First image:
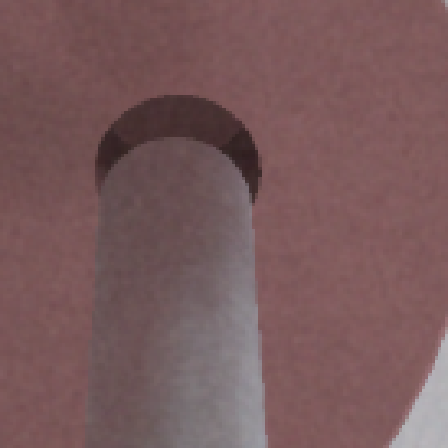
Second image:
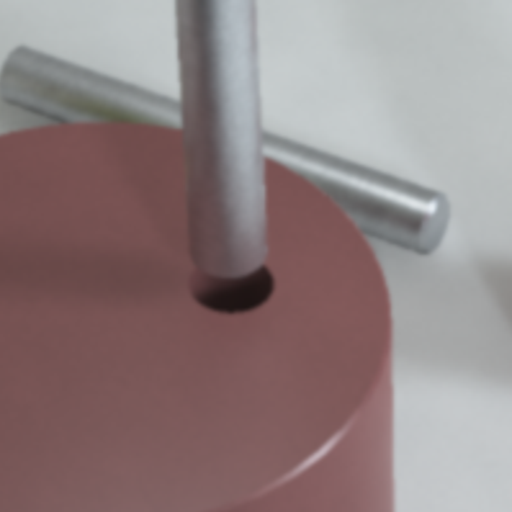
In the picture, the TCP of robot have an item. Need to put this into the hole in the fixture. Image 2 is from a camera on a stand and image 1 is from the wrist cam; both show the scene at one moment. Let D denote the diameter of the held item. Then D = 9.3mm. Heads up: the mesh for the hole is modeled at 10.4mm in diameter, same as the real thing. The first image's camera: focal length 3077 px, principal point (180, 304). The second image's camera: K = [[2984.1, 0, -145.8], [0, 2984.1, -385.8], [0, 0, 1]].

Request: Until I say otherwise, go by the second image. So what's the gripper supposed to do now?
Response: It's lined up and straight, so push it straight in.
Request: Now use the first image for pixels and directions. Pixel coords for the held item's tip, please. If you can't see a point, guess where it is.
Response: (174, 204)
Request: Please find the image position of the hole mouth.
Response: (177, 172)
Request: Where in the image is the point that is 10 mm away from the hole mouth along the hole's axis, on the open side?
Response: (178, 235)
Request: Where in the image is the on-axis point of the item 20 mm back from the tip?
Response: (175, 341)
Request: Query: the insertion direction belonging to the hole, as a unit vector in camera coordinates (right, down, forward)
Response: [0.00, -0.41, 0.91]
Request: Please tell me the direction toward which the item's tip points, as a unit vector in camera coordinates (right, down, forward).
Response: [0.00, -0.41, 0.91]
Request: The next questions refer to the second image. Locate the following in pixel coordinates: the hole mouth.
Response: (231, 283)
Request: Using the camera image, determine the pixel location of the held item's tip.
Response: (228, 255)
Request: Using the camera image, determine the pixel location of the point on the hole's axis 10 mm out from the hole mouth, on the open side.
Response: (228, 220)
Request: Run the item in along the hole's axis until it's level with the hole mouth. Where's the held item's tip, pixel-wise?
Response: (229, 285)
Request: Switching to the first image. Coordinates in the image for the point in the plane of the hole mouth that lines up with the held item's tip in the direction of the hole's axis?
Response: (174, 176)
